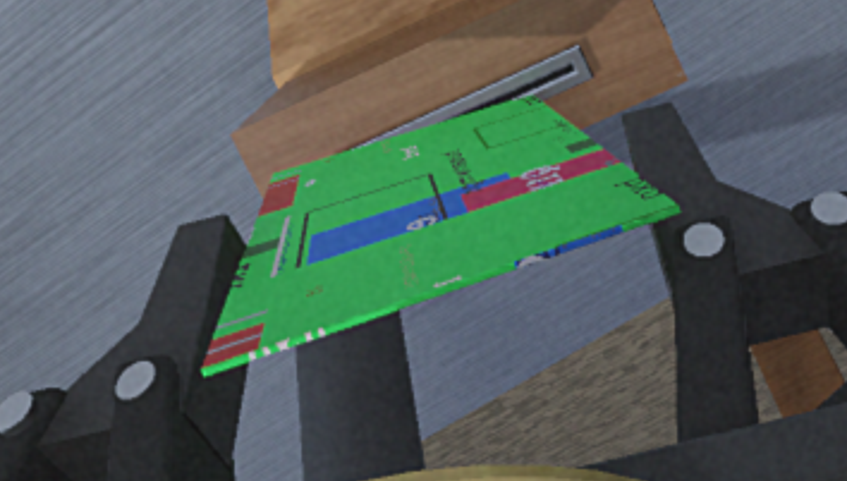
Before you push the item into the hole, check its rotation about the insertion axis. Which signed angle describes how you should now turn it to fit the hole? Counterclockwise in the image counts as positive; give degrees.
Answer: +11°
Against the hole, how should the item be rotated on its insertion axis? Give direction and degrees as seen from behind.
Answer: Anticlockwise 11°
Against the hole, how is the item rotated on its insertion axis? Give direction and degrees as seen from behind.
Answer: Clockwise 11°
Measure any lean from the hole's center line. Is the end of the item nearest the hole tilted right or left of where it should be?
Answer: left
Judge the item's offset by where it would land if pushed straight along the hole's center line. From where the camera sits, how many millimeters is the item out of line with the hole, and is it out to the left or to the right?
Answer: 9.6 mm, to the left
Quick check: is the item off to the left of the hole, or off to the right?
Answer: It's off to the left.
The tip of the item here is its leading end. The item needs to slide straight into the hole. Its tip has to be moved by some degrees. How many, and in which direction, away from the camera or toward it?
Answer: 10 degrees, toward the camera.
